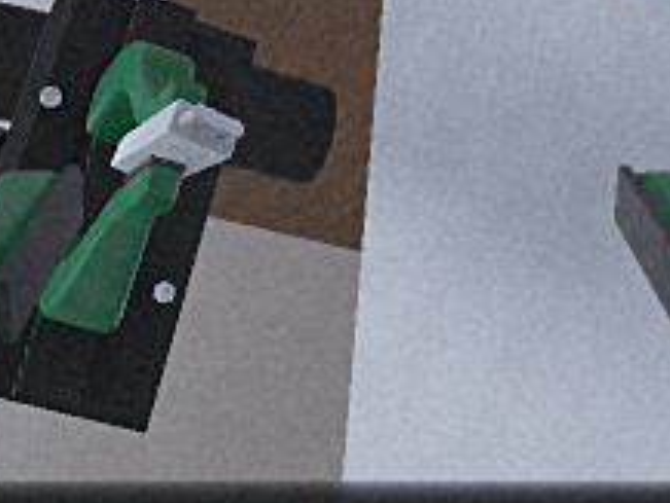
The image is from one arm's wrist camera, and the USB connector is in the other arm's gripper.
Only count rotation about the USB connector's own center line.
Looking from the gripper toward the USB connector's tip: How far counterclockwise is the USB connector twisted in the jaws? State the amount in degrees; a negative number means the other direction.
5
